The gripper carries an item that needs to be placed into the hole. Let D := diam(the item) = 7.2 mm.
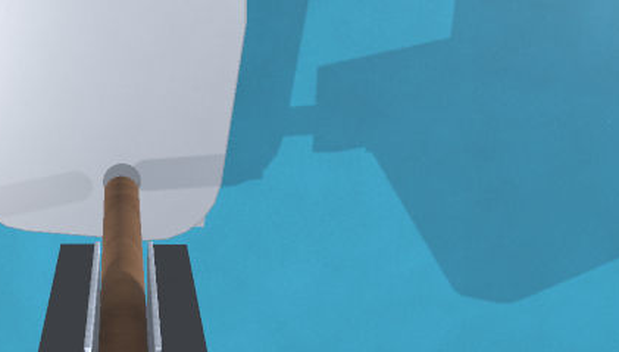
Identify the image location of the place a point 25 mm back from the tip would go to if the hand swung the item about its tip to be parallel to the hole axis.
(125, 239)

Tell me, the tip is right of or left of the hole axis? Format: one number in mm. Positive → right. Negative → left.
-0.2

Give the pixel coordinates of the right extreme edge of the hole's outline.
(140, 179)

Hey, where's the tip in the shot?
(121, 190)

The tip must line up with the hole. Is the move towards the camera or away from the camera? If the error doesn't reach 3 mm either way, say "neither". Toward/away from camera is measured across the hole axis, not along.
neither

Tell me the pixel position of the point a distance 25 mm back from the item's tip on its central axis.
(122, 243)

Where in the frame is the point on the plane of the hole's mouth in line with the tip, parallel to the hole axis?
(120, 178)

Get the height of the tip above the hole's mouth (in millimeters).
7.7

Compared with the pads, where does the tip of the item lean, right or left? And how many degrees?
1° left

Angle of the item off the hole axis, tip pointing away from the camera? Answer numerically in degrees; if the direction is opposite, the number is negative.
-1

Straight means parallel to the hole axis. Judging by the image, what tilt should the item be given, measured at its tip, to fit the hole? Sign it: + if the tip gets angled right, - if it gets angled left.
-2°

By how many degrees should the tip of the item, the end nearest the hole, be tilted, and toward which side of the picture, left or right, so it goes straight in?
2° to the left

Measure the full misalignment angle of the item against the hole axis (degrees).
2
